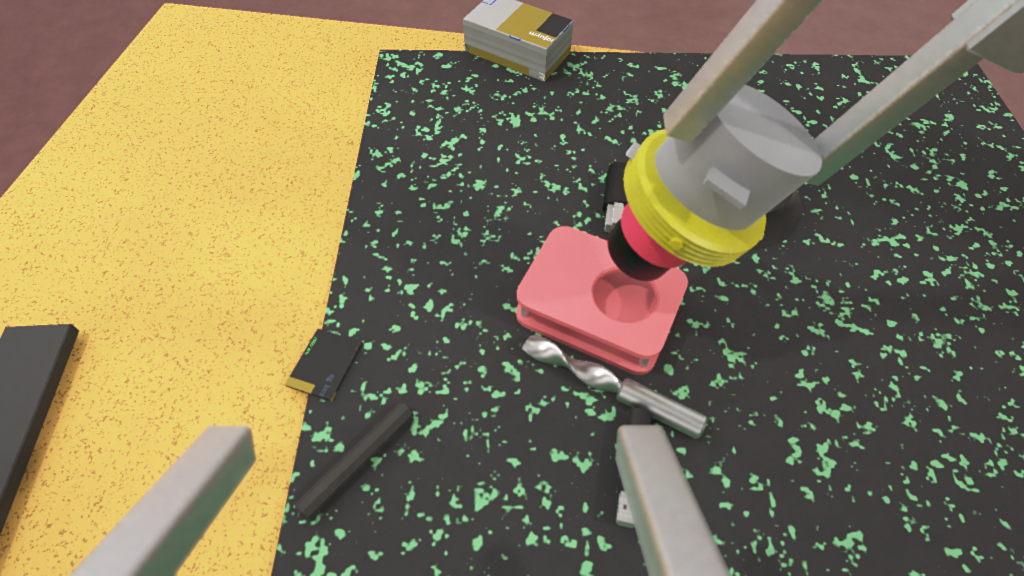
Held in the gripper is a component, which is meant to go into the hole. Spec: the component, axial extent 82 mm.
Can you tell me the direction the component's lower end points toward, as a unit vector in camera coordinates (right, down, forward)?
[-0.36, 0.46, 0.81]
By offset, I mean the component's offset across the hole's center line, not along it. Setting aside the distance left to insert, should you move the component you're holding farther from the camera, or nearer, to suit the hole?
Nearer
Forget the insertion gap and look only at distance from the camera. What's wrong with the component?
Too far from the camera.
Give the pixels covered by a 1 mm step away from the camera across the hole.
1.7
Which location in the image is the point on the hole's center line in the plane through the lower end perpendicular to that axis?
(636, 257)
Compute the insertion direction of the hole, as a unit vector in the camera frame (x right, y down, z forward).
[-0.01, 0.55, 0.83]
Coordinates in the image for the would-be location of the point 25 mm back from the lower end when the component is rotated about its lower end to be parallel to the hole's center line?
(647, 215)
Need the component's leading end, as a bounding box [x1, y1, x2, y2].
[607, 225, 664, 281]
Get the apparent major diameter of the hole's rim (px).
65
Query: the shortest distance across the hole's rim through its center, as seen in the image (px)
52
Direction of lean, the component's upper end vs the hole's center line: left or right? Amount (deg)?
21 degrees right
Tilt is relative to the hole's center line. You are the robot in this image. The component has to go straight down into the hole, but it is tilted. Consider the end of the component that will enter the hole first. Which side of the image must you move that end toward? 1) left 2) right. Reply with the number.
2
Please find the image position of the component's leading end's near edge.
(629, 276)
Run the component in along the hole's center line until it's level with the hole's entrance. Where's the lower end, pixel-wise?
(624, 289)
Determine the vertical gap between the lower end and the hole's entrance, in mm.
29.4
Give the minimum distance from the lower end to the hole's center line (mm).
2.6
